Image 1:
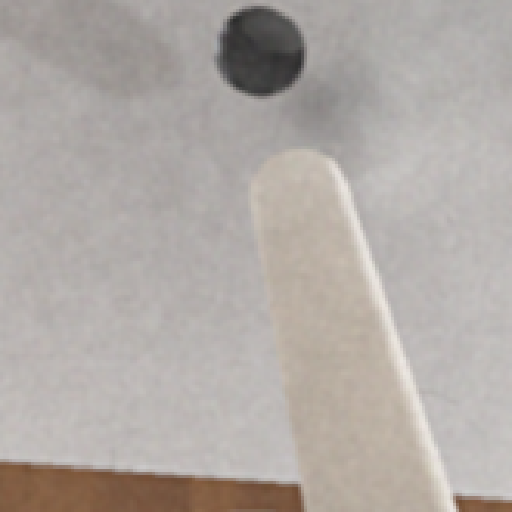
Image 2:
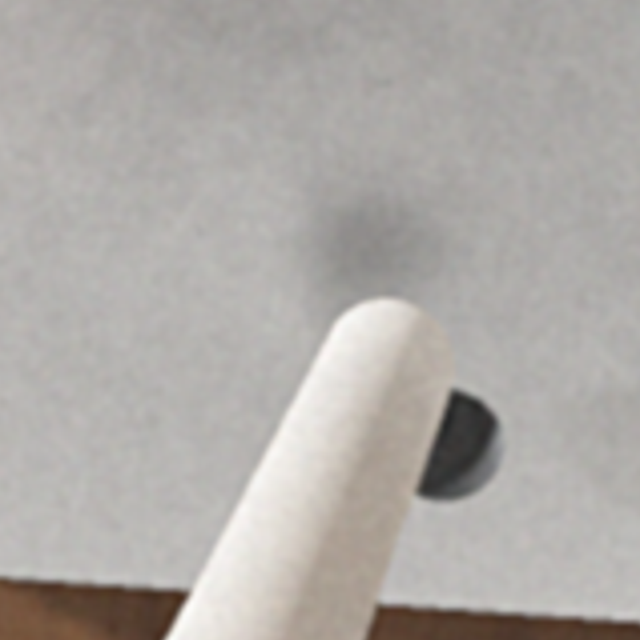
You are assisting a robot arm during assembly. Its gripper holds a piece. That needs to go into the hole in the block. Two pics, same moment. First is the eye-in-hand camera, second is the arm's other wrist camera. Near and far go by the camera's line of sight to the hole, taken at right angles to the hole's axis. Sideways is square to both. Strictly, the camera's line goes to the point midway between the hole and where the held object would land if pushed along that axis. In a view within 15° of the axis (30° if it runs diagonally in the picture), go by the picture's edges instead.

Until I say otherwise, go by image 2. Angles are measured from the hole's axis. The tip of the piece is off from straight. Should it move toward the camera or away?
toward

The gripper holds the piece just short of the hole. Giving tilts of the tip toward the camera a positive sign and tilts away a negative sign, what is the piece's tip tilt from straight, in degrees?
-4°

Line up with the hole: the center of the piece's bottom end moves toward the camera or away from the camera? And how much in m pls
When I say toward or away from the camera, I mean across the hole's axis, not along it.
away, 0.0104 m

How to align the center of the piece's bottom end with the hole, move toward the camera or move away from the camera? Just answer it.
away

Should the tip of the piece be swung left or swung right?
It should be swung left.

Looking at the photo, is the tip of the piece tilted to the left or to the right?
To the right.
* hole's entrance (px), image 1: (259, 52)
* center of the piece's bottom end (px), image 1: (298, 195)
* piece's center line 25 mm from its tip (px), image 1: (330, 319)
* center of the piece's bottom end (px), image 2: (390, 361)
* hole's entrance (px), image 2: (443, 445)
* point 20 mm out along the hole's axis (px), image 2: (476, 568)
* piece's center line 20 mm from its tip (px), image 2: (341, 473)
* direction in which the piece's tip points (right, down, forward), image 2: [0.29, -0.15, 0.94]
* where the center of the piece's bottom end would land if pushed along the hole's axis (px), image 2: (379, 310)
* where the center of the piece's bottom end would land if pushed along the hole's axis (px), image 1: (311, 156)

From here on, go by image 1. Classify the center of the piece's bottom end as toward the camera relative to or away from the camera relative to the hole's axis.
away

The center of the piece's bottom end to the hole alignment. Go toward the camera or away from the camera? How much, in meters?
toward, 0.0069 m
